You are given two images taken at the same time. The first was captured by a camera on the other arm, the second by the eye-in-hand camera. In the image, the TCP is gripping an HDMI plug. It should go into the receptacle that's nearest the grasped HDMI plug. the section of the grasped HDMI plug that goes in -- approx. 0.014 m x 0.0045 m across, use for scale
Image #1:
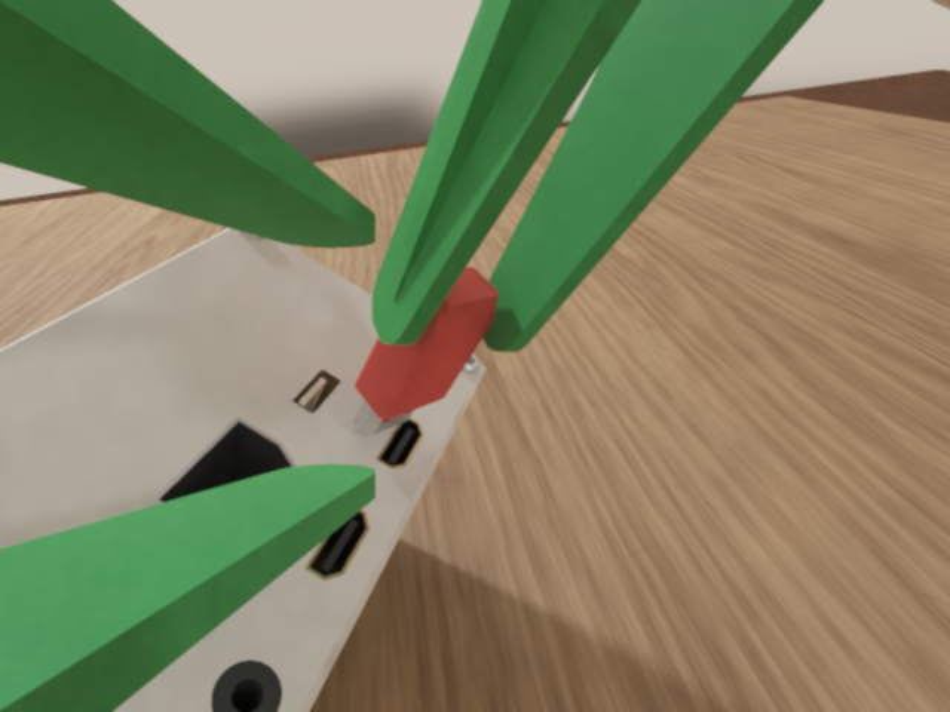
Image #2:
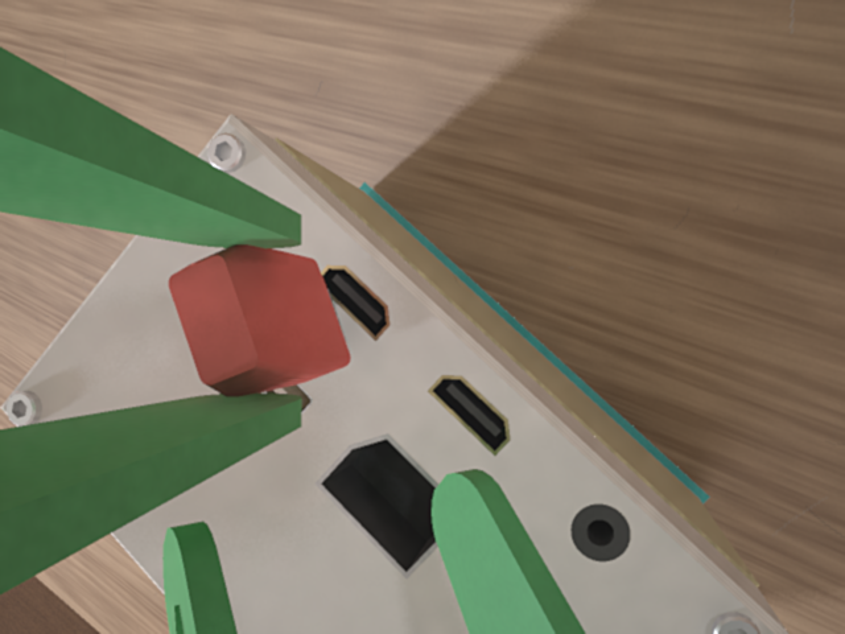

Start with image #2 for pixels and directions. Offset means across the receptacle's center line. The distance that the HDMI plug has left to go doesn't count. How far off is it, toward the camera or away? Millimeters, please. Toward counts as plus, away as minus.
-4.2 mm
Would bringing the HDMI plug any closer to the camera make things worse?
No
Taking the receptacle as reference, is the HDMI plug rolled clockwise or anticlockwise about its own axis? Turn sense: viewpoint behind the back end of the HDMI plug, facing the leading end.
clockwise
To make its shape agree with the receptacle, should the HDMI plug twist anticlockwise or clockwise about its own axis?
anticlockwise
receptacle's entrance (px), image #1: [403, 443]
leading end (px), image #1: [384, 420]
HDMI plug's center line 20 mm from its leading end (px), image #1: [422, 354]
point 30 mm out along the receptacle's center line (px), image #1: [465, 343]
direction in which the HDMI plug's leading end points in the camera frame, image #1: [-0.44, 0.69, 0.58]
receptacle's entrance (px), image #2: [355, 298]
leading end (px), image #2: [326, 320]
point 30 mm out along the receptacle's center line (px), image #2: [282, 290]
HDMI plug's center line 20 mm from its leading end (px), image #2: [276, 320]
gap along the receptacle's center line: 2.2 mm
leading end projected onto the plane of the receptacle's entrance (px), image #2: [331, 320]
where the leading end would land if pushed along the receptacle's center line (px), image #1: [380, 426]
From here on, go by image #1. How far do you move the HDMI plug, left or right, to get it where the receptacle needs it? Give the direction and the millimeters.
5.8 mm right
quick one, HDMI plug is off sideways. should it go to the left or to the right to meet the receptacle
to the right
